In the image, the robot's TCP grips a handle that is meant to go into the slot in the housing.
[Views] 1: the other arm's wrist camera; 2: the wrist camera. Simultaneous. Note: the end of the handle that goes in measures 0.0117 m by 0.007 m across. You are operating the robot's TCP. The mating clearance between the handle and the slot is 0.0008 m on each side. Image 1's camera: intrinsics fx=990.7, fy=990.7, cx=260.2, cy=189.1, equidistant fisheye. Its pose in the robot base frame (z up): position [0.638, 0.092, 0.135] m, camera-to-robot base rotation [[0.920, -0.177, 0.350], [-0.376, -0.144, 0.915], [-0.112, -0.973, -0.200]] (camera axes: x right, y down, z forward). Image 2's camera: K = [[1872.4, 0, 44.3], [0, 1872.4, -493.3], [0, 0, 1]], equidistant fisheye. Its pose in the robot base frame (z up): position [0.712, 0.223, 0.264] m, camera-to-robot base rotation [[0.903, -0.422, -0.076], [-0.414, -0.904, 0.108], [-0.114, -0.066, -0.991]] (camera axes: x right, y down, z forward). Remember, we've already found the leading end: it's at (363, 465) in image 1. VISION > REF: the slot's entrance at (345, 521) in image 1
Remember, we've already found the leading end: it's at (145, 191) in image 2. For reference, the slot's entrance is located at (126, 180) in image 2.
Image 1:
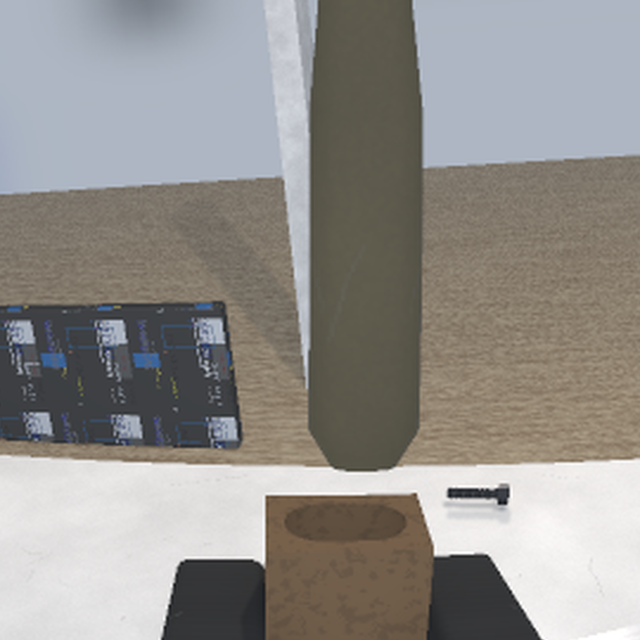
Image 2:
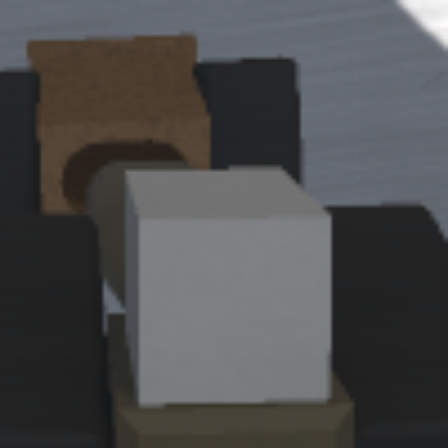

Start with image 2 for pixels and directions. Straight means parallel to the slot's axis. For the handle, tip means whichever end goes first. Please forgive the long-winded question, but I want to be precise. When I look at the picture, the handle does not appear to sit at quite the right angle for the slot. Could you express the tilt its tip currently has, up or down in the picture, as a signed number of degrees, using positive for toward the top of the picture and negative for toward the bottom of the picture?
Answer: -7.9°
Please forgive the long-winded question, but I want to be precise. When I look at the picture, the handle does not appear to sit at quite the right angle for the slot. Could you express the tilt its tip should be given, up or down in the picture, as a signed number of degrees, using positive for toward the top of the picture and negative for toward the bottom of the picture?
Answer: +7.9°
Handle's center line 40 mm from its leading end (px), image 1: (366, 84)
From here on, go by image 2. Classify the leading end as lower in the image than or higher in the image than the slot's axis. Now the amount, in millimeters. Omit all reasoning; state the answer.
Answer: Higher, 1 mm
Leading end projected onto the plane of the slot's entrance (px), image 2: (142, 174)
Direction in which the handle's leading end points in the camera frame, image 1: [0.00, 1.00, 0.03]
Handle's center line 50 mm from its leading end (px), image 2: (175, 274)
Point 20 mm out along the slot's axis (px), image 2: (134, 235)
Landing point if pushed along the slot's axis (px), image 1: (360, 518)
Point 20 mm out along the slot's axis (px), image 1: (351, 348)
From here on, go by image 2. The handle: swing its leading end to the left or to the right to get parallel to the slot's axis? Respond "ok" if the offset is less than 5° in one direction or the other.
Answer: ok
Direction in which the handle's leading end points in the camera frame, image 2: [0.01, 0.24, 0.97]
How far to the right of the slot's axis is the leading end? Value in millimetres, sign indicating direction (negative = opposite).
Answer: 2
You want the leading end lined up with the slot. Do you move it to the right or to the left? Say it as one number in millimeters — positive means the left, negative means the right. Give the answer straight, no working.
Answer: 2
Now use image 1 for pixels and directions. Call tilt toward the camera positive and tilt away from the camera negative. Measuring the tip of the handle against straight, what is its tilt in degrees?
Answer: +7.8°
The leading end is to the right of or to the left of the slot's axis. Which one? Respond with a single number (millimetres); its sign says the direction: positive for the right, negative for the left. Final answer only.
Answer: 2
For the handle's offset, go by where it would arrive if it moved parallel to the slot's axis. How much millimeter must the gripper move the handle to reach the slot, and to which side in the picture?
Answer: 2 mm to the left
